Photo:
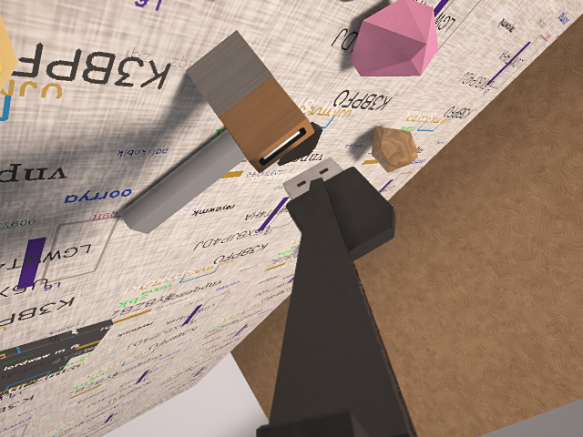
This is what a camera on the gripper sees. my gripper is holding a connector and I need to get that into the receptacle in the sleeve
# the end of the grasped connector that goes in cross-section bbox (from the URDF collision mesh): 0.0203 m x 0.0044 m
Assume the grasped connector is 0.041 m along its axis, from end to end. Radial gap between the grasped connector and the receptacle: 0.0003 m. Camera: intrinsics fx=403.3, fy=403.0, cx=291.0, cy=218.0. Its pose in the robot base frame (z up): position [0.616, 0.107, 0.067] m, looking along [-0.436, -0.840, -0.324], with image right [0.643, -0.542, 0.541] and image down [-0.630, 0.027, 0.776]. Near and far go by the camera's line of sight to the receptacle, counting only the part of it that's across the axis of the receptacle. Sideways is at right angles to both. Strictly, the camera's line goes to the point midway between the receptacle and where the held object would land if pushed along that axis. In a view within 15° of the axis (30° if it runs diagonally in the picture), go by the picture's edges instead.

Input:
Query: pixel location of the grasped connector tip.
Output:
(308, 173)
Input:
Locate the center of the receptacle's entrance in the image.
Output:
(282, 146)
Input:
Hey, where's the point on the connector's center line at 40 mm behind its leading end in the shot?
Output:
(363, 244)
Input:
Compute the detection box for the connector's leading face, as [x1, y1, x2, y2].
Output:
[281, 155, 334, 191]
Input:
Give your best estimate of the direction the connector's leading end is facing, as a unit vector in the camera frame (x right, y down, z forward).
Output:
[-0.37, -0.59, 0.72]
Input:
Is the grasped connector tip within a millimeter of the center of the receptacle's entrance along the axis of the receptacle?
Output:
No
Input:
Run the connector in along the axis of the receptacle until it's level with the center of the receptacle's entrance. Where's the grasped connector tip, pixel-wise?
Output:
(287, 146)
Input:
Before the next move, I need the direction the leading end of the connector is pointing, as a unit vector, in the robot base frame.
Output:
[-0.18, -0.42, -0.89]
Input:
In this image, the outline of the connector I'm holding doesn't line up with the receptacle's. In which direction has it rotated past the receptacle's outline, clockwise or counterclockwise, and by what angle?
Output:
Clockwise, 10°.
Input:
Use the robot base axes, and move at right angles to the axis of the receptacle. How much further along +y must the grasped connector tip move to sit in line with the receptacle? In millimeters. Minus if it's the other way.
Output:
+3
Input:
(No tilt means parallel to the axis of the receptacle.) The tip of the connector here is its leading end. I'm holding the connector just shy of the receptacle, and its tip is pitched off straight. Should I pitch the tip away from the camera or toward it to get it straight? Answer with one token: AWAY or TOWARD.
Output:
TOWARD
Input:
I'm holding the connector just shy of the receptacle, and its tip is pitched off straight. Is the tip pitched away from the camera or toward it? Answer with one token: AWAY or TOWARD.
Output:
AWAY
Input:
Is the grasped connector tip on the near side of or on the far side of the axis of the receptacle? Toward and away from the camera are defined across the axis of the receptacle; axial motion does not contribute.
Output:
Far side
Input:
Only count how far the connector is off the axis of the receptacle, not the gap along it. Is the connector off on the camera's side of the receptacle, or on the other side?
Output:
the other side
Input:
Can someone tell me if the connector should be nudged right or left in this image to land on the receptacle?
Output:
It should be nudged left.
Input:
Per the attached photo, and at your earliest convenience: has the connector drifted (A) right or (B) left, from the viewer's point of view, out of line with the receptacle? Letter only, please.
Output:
A
